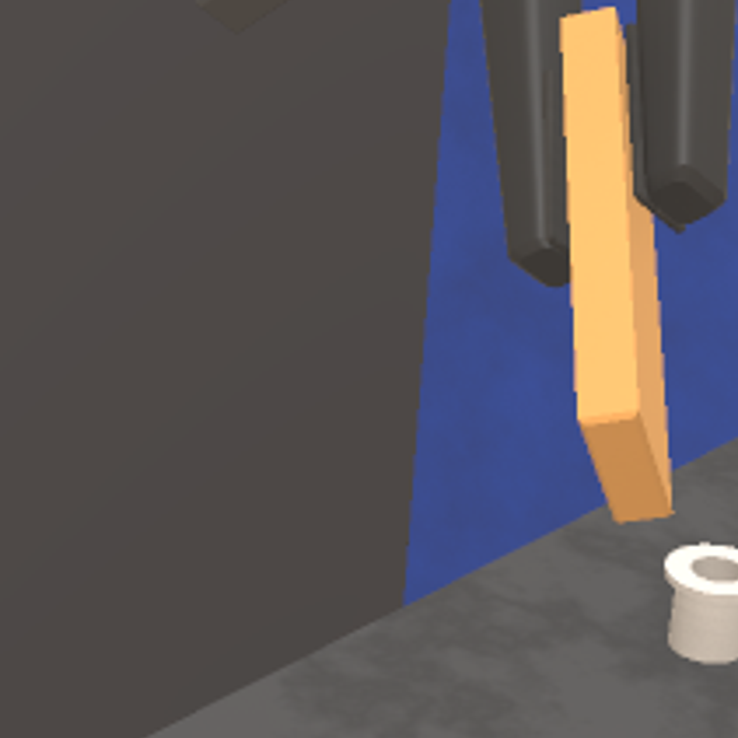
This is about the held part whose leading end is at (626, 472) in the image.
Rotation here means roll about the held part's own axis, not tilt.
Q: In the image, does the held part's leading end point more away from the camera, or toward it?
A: Toward

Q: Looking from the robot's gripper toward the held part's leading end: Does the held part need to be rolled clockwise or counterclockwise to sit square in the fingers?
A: Clockwise

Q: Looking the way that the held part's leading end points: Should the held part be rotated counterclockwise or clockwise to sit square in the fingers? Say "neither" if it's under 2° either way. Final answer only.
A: Clockwise

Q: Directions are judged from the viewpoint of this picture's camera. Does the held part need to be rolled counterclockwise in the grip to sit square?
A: Yes
